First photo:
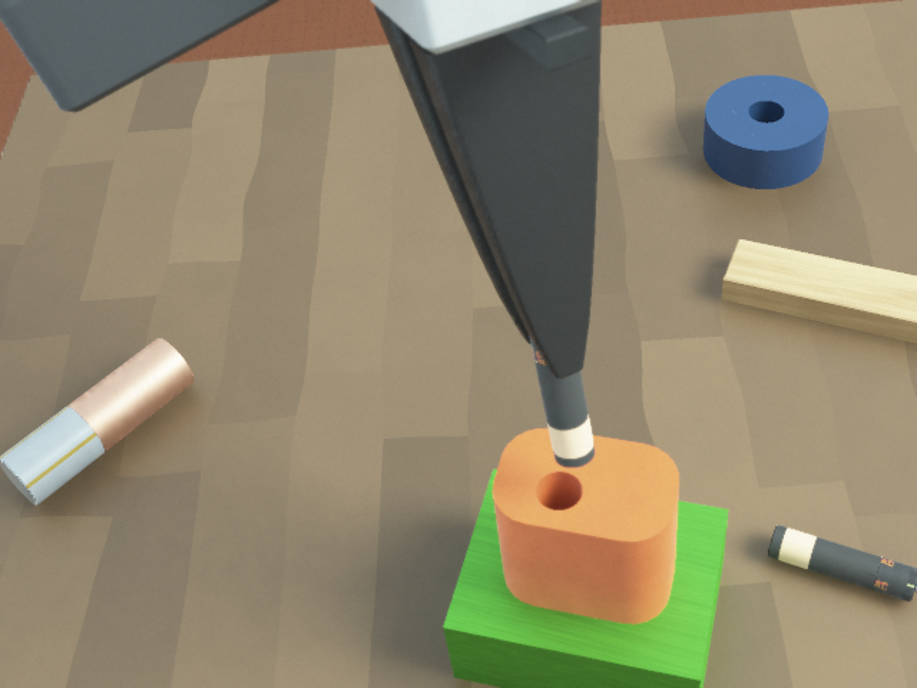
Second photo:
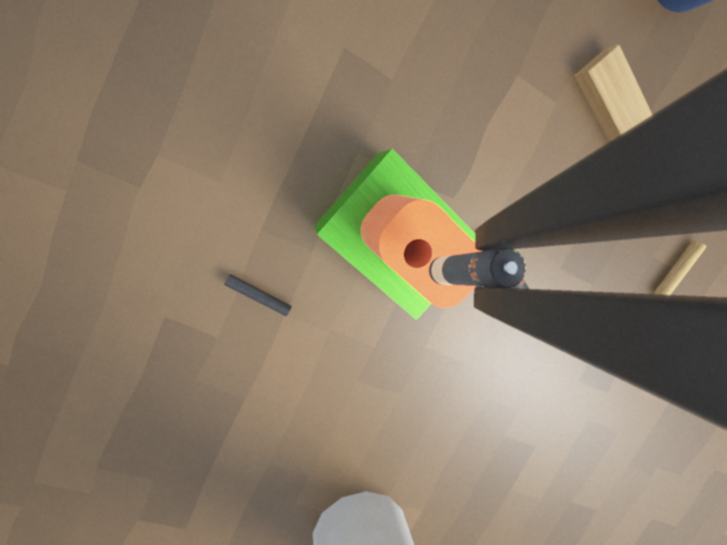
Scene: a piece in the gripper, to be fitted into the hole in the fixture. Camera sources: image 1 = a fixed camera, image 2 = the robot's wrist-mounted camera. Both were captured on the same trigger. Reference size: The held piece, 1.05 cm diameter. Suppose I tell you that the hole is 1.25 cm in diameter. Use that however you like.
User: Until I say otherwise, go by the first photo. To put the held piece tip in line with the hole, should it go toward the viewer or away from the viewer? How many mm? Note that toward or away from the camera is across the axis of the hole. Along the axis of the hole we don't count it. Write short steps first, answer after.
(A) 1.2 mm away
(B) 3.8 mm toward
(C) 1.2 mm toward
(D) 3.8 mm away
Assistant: The first photo: leading end at [574, 455], hole at [559, 490]
The second photo: leading end at [441, 270], hole at [417, 253]
Let g be the gap along the axis, d the offset away from the first photo's camera, and s the offset to the right in the first photo
s ≈ 4.7 mm
In the first photo it looks 8.6 mm out along the axis: 0.57 g + 0.82 d - 0.01 s = 8.6
In the second photo it looks 0.8 mm across the axis (down is positive): -1.0 d - 0.08 s = 0.8
Solving: g = 16.9 mm, d = -1.2 mm
So: A
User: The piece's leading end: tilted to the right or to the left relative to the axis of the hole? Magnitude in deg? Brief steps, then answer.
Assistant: Leading end at [574, 455]
20 mm back along its center line: [563, 394]
If it were straight, that would be at [572, 406]
The difference has a component of 8.3 px to the left
At about 4.1 px/mm, that's 8.3 / 4.1 = 2.0 mm
Its tail end leans asin(2.0 / 20) = 6° that way, so its leading end points to the right
So: 6° right
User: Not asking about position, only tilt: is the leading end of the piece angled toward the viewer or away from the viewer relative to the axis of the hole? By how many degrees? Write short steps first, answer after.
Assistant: Leading end at [574, 455]
20 mm back along its center line: [563, 394]
If it were straight, that would be at [572, 406]
The difference has a component of 15.0 px away from the viewer
At about 3.2 px/mm, that's 15.0 / 3.2 = 4.7 mm
Its tail end leans asin(4.7 / 20) = 14° that way, so its leading end points toward the viewer
So: 14° toward
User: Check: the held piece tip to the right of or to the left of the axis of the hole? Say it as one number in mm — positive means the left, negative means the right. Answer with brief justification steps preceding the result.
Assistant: Leading end at [574, 455], hole at [559, 490]
Gap along the axis ≈ 17.0 mm
Pushed straight in, it lands at [577, 493]
Its miss has a component of 17.6 px to the right
Scale that way ≈ 3.78 px/mm
Offset = 17.6 / 3.78 = 4.7 mm
So: -4.7
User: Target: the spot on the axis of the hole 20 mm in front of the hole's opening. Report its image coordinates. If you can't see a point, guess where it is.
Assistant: [555, 445]
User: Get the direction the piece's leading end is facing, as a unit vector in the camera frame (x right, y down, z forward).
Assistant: [0.19, 0.82, 0.54]
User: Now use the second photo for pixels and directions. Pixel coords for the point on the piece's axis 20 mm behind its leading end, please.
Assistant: [466, 269]
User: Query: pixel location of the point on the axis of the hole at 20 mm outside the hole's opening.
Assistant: [435, 264]
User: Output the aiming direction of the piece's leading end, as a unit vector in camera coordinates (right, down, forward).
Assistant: [-0.19, 0.01, 0.98]
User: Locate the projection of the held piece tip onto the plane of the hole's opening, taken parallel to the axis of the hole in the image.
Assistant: [425, 260]
